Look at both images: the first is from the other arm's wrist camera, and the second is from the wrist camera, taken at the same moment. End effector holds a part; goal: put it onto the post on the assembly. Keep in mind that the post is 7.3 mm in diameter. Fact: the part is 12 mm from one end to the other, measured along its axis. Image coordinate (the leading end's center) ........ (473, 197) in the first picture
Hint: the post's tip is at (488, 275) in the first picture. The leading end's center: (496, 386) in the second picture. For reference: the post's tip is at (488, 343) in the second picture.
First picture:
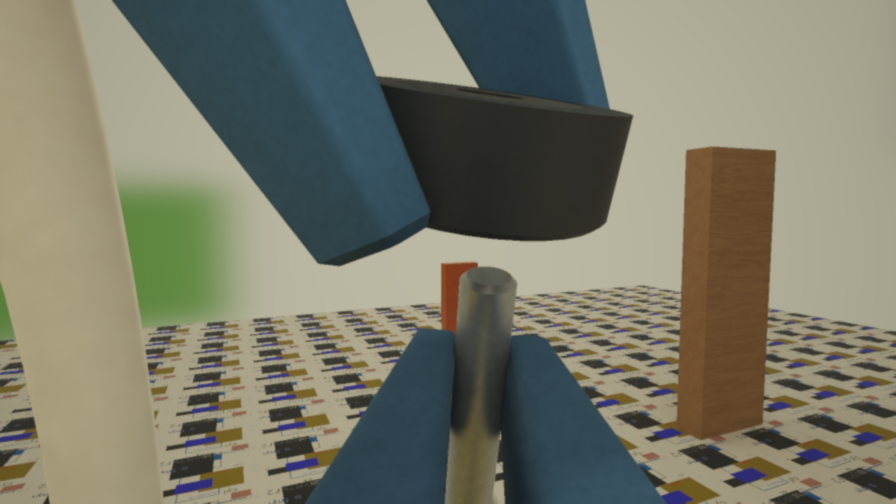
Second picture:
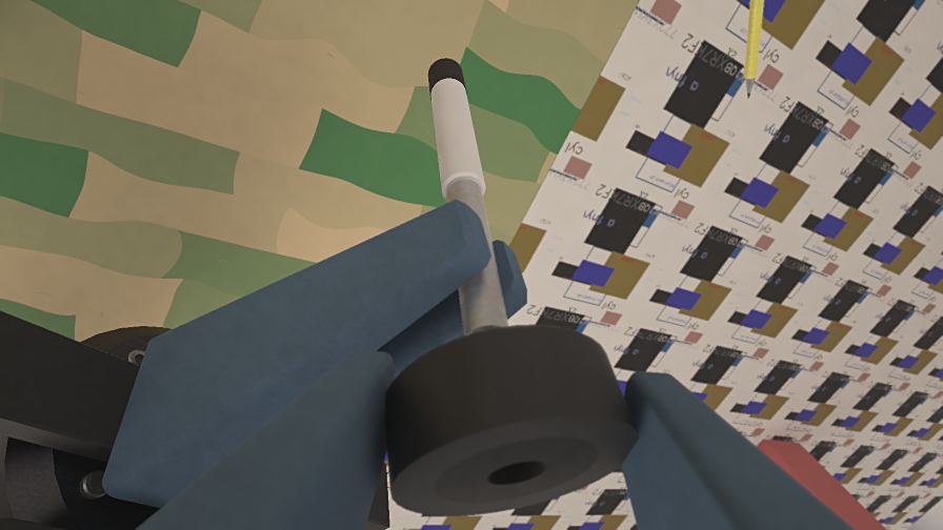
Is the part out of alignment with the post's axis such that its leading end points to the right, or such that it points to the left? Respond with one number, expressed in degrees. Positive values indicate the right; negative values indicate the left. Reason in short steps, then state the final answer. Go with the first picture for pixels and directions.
Leading end at (473, 197)
10 mm back along its center line: (486, 113)
If it were straight, that would be at (479, 113)
The difference has a component of 6.6 px to the right
At about 8.73 px/mm, that's 6.6 / 8.73 = 0.8 mm
Its tail end leans asin(0.8 / 10) = 5° that way, so its leading end points to the left
Final answer: -5
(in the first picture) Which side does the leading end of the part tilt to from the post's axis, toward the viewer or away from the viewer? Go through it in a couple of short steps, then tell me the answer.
Leading end at (473, 197)
10 mm back along its center line: (486, 113)
If it were straight, that would be at (479, 113)
The difference has a component of 0.3 px away from the viewer
At about 1.01 px/mm, that's 0.3 / 1.01 = 0.3 mm
Its tail end leans asin(0.3 / 10) = 2° that way, so its leading end points toward the viewer
Final answer: Toward
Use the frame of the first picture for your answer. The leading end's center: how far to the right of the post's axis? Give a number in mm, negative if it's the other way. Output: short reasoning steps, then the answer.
Leading end at (473, 197), post at (488, 275)
Gap along the axis ≈ 9.5 mm
Pushed straight on, it lands at (468, 268)
Its miss has a component of 20.9 px to the left
Scale that way ≈ 7.85 px/mm
Offset = 20.9 / 7.85 = 2.7 mm
Final answer: -2.7
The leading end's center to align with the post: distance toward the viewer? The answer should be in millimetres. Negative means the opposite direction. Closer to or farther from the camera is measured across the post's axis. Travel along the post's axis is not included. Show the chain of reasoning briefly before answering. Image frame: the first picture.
The first picture: leading end at (473, 197), post at (488, 275)
The second picture: leading end at (496, 386), post at (488, 343)
Let g be the gap along the axis, d the offset away from the first picture's camera, and s the offset to the right in the first picture
s ≈ -2.7 mm
In the first picture it looks 9.2 mm out along the axis: 0.91 g + 0.41 d + 0.01 s = 9.2
In the second picture it looks 0.2 mm across the axis (right is positive): 0.89 d + 0.45 s = 0.2
Solving: g = 9.4 mm, d = 1.6 mm
Final answer: +1.6
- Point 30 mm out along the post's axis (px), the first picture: (512, 11)
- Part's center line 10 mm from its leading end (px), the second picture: (513, 456)
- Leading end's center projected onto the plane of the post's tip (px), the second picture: (487, 331)
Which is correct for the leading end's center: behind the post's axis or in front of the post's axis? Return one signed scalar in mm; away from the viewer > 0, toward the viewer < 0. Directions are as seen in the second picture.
-3.1
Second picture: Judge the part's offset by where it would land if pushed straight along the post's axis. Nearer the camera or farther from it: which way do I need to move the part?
Farther from it.
